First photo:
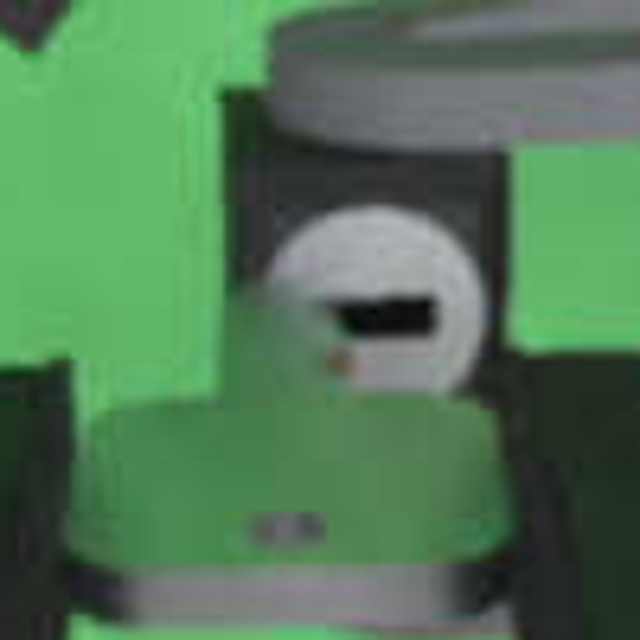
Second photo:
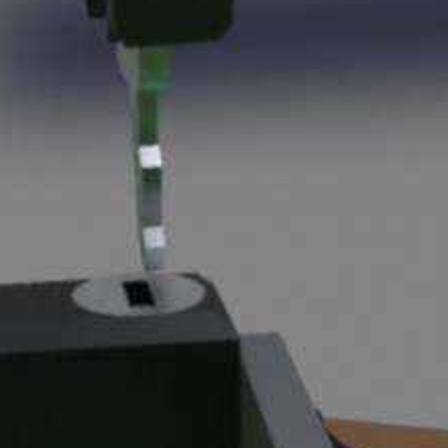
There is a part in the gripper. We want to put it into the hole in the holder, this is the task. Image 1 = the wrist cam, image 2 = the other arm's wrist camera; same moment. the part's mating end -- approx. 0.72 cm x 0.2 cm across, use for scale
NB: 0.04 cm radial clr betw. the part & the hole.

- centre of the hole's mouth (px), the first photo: (369, 318)
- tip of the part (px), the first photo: (285, 291)
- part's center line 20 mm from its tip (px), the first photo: (286, 425)
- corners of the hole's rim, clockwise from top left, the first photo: (301, 299), (438, 293), (438, 336), (301, 342)
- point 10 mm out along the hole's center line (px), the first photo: (386, 377)
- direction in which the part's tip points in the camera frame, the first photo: [0.04, -0.38, 0.93]
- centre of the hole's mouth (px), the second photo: (138, 293)
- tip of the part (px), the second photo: (153, 268)
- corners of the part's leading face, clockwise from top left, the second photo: (142, 266), (161, 264), (164, 270), (145, 271)
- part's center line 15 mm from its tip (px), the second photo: (145, 125)
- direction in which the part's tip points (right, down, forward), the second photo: [0.08, 0.97, 0.24]
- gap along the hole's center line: 0.9 mm
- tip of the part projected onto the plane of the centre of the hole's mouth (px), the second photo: (153, 276)
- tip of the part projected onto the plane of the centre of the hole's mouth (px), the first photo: (284, 286)

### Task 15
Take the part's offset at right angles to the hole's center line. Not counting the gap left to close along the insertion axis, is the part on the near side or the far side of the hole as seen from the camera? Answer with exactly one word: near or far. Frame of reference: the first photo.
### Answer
near

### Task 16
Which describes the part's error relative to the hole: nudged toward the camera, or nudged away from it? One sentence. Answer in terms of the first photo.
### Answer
It's nudged toward the camera.

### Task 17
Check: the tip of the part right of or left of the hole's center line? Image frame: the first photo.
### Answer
left

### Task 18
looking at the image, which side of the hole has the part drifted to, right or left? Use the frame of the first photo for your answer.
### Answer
left

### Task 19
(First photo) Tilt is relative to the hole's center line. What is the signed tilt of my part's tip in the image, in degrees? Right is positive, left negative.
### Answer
4°

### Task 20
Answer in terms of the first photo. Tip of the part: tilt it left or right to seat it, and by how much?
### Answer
Left by 4°

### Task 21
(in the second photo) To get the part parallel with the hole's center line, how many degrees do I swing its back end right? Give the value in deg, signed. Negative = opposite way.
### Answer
2
